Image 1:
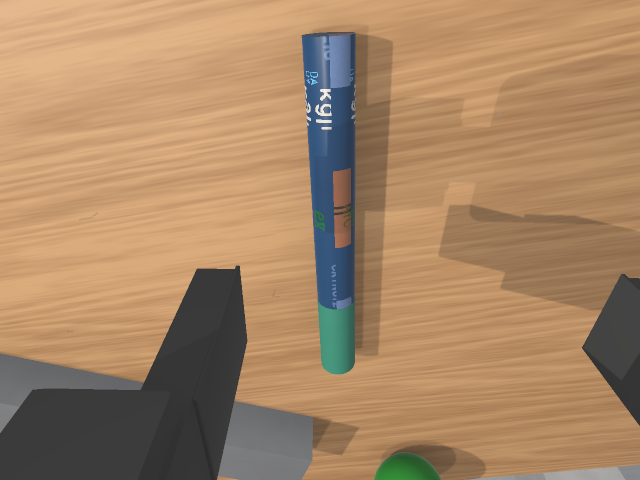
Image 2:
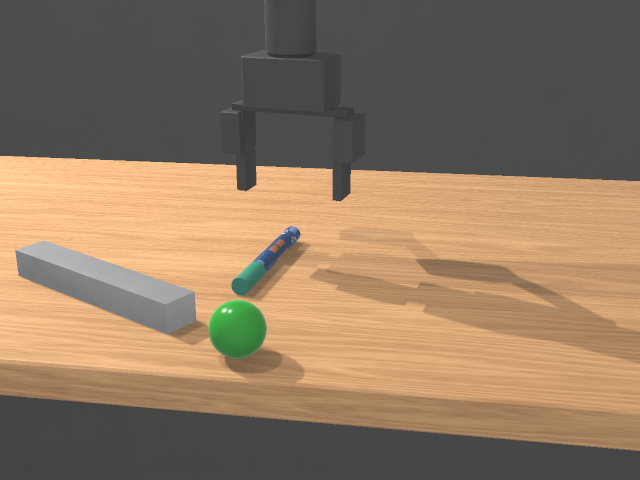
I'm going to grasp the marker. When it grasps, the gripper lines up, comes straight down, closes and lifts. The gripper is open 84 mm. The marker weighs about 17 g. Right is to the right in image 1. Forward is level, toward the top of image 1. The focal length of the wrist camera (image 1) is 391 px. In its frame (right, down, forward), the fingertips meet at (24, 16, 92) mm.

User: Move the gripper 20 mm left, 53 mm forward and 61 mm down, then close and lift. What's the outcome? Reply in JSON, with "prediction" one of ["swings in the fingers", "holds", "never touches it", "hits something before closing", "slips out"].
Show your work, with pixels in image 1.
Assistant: Open fingertips: (193, 31) and (475, 39)
Their height above the table: 7 mm
Way in: clear.
The fingers overlap it by 9 mm from their tips.
Width at the pads: 16 mm
Once gripped, the pads press on it head-on.
Weight: about 17 g
Center of mass: (334, 237), 66 mm horizontally from the middle of where it's gripped
The pads can hold that.
Answer: {"prediction": "holds"}
